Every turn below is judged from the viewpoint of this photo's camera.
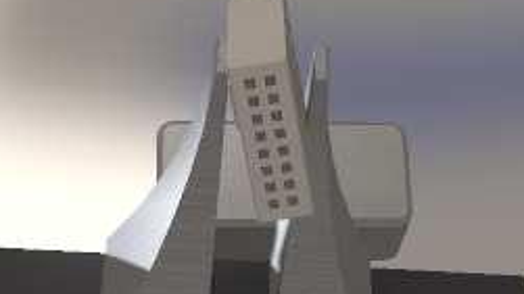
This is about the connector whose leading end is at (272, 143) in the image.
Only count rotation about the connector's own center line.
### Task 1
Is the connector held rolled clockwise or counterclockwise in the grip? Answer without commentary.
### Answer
Counterclockwise
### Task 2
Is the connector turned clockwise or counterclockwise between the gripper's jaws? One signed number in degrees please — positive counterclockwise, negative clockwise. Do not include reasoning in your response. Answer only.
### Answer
+14
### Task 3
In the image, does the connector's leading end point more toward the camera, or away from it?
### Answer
Toward
